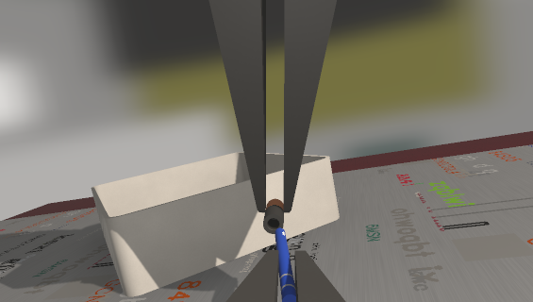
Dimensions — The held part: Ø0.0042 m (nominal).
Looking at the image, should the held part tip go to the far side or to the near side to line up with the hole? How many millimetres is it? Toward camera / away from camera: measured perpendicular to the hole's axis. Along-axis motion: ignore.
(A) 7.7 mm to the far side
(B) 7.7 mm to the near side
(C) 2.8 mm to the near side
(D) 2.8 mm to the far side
C
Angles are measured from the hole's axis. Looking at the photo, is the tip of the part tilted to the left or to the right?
To the left.
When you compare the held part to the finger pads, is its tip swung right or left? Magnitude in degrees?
4° left
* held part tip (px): [279, 232]
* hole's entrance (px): [273, 224]
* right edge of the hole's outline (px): [279, 224]
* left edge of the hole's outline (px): [267, 223]
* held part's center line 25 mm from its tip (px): [283, 258]
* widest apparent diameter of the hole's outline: 12 px
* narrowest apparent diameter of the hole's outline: 11 px
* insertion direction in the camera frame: [0.00, -0.17, 0.99]
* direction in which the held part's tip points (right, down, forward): [-0.07, -0.16, 0.98]
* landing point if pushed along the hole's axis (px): [280, 231]
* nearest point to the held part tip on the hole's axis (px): [273, 225]
